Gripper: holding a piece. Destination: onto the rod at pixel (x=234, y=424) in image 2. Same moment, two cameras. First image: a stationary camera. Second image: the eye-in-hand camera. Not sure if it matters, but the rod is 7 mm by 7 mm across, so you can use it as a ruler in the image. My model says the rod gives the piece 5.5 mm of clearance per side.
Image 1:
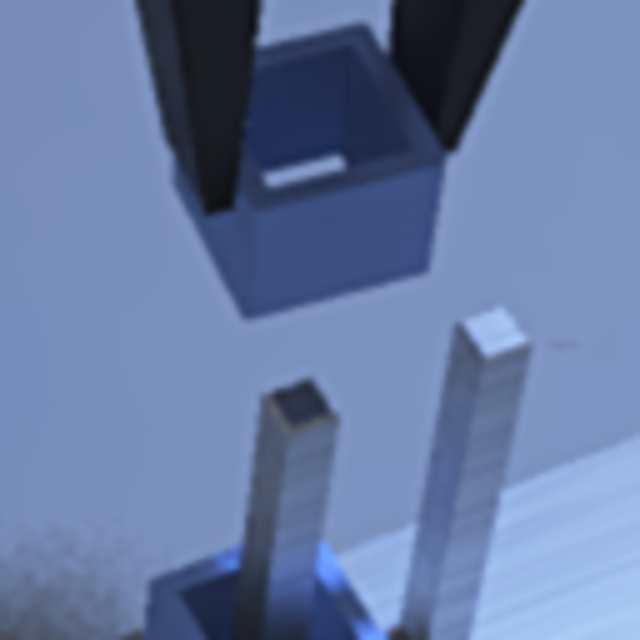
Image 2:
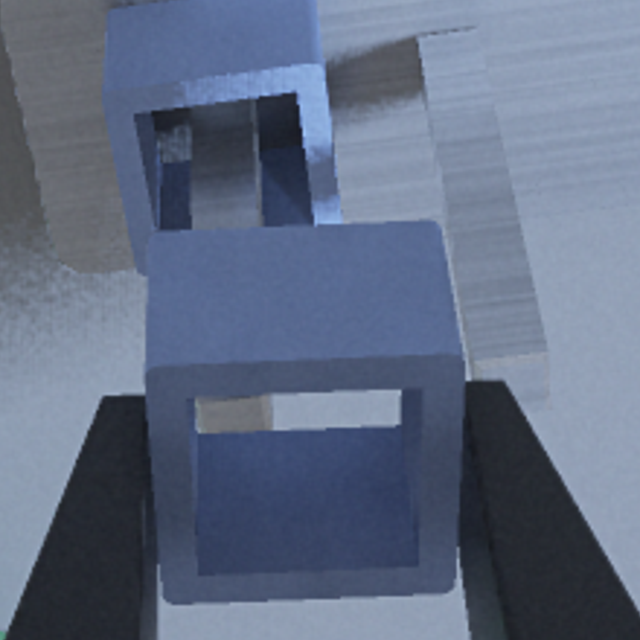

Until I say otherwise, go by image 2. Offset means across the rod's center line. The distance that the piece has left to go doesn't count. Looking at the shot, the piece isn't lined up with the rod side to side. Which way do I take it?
Left
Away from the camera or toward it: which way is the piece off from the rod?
toward
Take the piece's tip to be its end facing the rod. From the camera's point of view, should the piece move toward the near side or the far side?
Toward the far side.
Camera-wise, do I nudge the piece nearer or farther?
farther
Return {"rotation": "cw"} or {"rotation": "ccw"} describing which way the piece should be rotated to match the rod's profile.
{"rotation": "ccw"}
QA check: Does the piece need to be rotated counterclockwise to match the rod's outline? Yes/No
Yes
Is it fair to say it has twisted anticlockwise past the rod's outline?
No
